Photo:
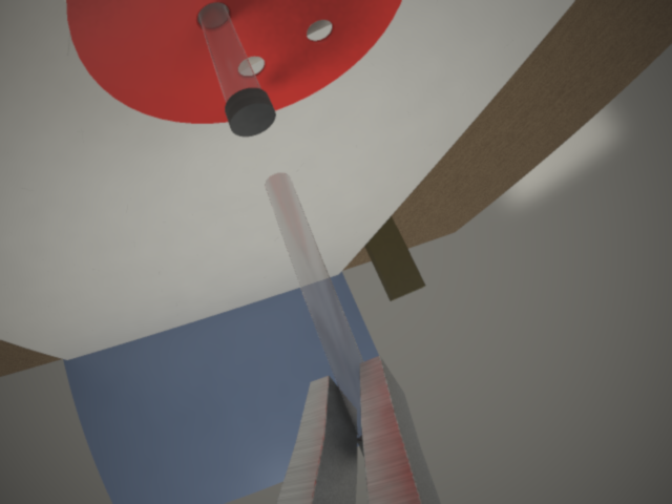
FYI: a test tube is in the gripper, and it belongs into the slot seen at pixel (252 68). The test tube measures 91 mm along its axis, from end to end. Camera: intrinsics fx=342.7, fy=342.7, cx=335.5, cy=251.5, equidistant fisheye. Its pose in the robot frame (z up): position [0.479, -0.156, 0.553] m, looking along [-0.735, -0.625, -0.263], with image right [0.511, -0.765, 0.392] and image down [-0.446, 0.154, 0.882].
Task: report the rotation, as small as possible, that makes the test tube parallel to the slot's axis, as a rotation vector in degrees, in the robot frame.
[3, -2, 0]
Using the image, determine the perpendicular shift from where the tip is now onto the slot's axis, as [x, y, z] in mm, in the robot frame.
[13.6, 1.6, 0.0]
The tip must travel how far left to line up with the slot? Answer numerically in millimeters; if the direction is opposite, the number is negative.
-7.0
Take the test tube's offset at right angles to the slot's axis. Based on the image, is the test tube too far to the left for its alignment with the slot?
Yes
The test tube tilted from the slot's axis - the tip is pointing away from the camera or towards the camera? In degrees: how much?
away, 3.5 degrees
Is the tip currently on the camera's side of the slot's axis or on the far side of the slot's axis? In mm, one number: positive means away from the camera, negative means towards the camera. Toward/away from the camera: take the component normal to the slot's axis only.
11.7
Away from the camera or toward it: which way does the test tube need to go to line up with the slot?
toward
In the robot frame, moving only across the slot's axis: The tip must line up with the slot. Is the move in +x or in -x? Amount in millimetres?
+x, 13.6 mm
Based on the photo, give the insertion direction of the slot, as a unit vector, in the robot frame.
[0.00, 0.00, -1.00]
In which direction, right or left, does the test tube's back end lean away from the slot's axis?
left
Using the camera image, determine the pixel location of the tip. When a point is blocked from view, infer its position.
[277, 180]
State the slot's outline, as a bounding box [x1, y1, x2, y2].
[238, 57, 265, 78]
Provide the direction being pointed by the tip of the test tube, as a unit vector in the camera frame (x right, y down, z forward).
[-0.36, -0.88, 0.32]
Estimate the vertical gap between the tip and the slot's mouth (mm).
44.4 mm
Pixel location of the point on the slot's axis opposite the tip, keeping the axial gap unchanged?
[290, 154]
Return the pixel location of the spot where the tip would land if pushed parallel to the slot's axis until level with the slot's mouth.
[243, 94]
